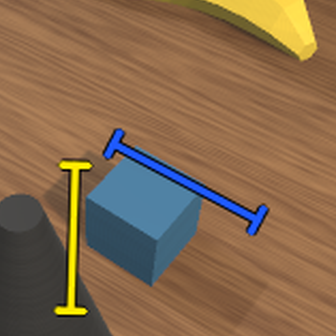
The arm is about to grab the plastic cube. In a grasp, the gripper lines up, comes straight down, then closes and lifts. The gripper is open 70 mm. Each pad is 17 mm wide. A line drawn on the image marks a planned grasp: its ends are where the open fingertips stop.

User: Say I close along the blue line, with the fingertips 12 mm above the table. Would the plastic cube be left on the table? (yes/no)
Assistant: yes
